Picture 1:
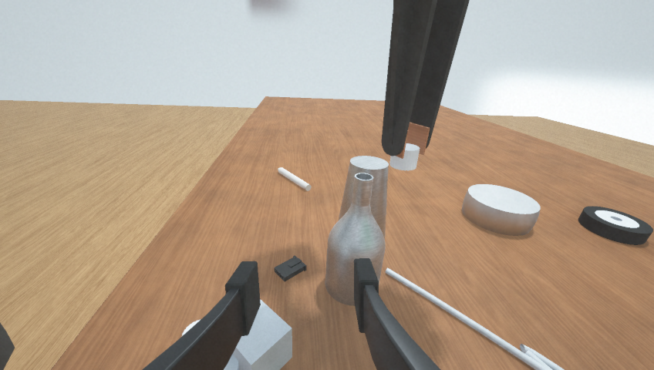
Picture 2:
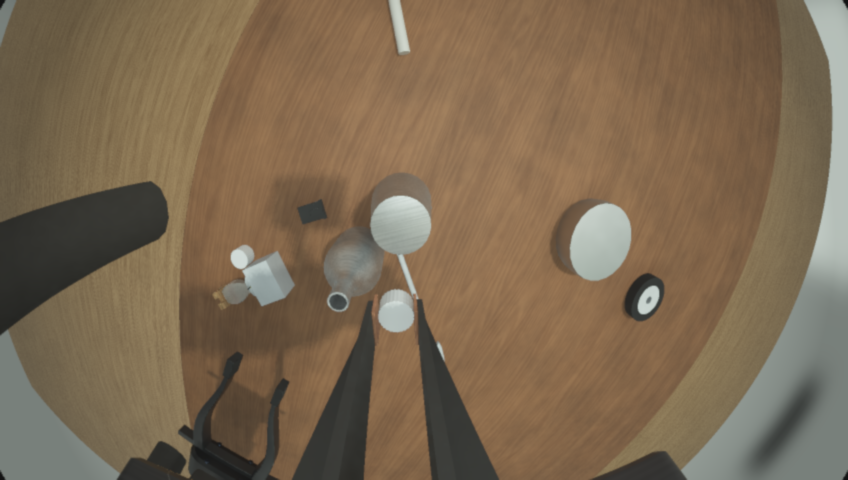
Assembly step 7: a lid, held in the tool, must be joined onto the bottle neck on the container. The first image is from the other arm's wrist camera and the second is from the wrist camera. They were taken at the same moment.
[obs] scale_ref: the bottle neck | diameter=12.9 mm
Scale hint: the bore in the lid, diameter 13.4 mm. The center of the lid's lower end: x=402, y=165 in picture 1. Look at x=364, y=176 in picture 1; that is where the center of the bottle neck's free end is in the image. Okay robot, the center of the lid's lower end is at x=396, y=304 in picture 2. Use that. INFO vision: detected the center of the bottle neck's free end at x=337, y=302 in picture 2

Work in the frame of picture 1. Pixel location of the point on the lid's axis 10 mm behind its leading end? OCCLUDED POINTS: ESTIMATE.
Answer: x=404, y=152
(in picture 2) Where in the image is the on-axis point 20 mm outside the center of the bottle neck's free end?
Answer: x=330, y=319
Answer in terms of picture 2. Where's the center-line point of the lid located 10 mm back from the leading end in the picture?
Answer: x=396, y=313
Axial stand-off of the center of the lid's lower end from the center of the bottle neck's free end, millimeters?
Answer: 2.8 mm
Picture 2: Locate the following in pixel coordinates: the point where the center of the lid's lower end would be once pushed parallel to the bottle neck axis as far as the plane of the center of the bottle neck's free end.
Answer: x=396, y=302
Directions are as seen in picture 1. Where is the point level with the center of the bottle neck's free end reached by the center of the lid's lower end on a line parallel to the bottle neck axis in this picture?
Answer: x=402, y=169
